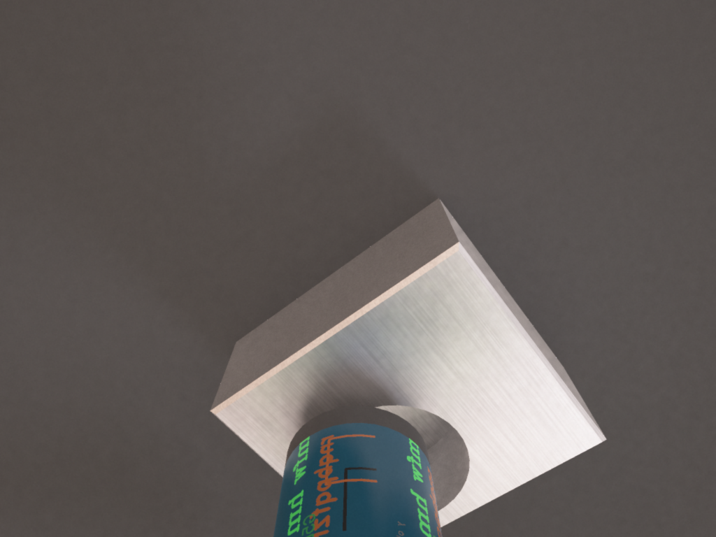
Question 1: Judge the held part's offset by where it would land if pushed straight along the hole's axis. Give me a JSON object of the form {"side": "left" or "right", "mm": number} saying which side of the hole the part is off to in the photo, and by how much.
{"side": "left", "mm": 8.8}
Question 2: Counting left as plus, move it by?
-8.8 mm
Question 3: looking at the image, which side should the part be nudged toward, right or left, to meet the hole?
right
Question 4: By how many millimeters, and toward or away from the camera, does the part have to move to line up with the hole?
8.7 mm away from the camera.
